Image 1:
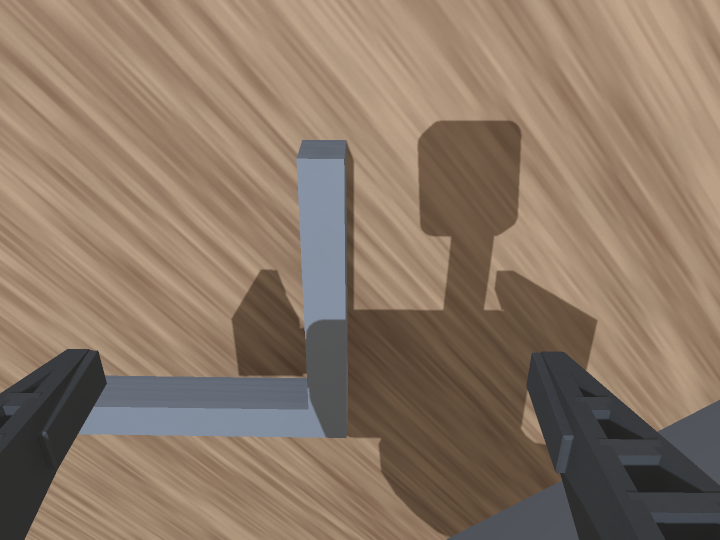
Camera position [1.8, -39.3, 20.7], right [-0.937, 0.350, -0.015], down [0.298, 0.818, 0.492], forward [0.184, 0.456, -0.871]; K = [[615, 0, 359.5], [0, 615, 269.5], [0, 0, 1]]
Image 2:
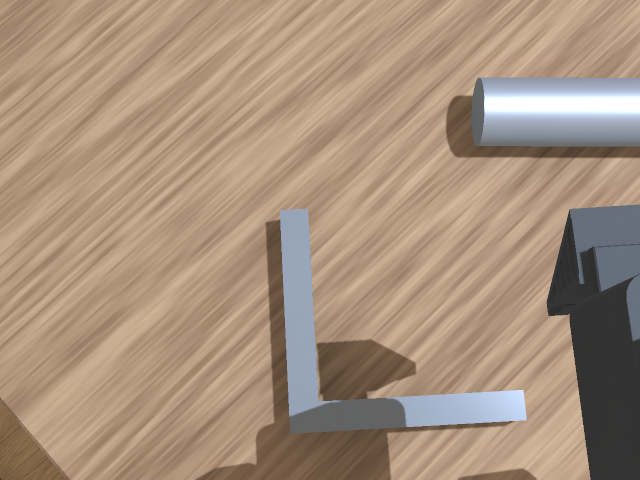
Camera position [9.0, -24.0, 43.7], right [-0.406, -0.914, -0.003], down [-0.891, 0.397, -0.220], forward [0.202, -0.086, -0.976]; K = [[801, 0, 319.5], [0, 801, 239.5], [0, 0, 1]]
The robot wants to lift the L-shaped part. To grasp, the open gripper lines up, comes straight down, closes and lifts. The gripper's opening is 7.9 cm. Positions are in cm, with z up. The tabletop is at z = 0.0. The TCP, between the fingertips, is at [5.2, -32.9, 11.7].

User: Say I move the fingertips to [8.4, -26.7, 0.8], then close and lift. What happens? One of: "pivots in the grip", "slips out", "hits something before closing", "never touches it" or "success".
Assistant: success

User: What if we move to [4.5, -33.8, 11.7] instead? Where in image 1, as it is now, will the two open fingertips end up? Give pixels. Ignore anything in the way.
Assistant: [114, 319] and [559, 321]

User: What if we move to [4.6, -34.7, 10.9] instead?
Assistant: [98, 258] and [532, 260]
